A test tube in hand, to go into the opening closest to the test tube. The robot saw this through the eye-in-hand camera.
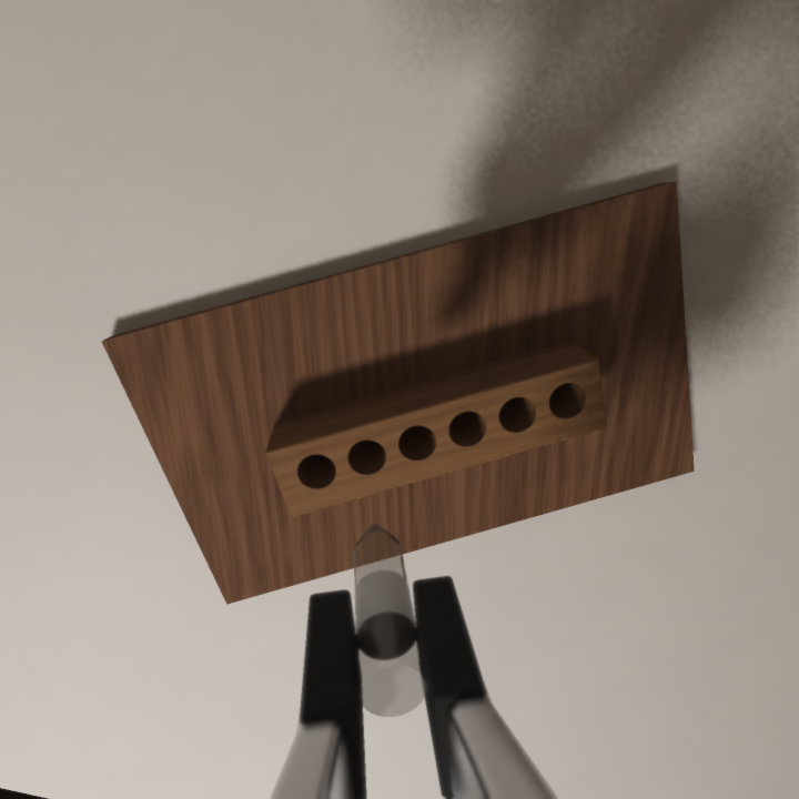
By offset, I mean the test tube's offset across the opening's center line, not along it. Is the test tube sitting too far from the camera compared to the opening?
Yes
